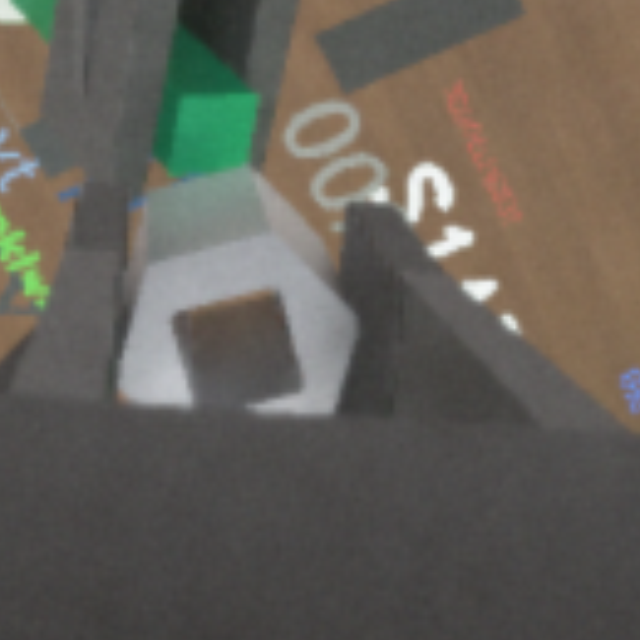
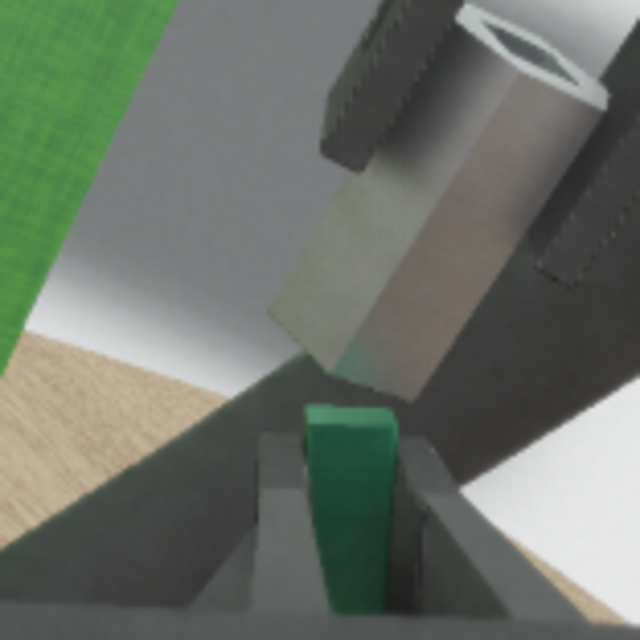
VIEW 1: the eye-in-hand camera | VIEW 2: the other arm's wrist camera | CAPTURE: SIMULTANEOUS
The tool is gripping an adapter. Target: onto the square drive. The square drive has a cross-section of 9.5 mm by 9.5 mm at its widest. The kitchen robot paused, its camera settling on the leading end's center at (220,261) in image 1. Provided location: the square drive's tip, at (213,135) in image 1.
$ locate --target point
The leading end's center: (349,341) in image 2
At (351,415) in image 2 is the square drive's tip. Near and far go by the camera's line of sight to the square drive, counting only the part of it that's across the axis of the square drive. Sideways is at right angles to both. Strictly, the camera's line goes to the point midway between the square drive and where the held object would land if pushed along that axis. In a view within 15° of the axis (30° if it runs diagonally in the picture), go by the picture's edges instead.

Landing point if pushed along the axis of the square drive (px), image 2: (346,394)
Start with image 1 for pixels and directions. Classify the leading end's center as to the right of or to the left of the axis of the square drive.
Left
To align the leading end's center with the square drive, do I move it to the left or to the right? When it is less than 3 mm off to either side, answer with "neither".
Right
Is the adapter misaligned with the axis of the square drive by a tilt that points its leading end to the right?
Yes
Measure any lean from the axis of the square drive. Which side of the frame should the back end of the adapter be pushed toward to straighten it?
Right
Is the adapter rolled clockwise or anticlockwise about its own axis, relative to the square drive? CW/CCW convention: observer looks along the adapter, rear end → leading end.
Anticlockwise
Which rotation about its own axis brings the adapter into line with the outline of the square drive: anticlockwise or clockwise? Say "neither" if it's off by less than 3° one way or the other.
Clockwise
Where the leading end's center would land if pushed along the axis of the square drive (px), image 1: (196,234)
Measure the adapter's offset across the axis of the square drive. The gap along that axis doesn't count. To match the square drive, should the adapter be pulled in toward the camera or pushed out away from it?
Pulled in
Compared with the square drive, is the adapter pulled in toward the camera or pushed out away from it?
Pushed out
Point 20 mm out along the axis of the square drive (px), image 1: (301,222)
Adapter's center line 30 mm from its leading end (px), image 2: (484,125)
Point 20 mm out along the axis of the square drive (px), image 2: (360,231)
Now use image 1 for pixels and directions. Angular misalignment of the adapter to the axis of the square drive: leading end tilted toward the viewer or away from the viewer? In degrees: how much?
Away, 31°
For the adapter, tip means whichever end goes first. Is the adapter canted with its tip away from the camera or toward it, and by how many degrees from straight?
Tip away from the camera, 31°
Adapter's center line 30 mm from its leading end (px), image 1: (232,327)
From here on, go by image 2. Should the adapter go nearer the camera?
Yes
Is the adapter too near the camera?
No
